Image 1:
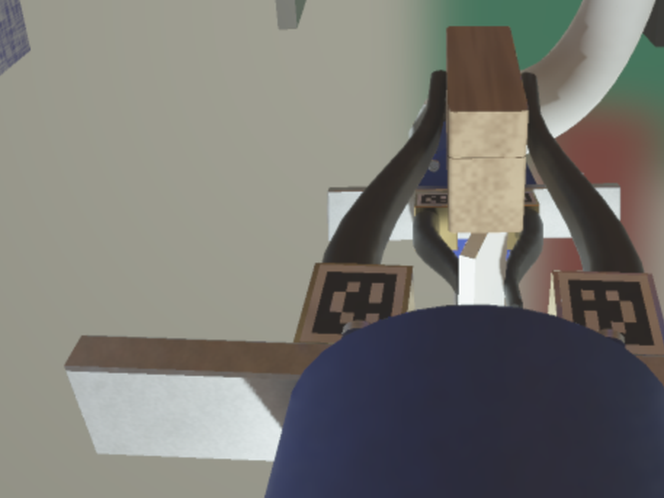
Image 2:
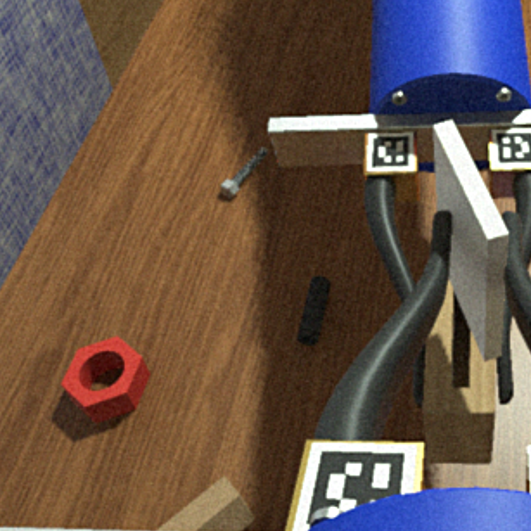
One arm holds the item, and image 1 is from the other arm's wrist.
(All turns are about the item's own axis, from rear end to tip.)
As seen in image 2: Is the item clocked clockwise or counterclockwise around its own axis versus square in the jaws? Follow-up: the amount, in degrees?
22° counterclockwise
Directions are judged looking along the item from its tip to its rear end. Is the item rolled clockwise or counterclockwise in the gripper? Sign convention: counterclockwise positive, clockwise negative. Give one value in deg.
-22
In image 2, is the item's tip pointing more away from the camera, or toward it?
Away
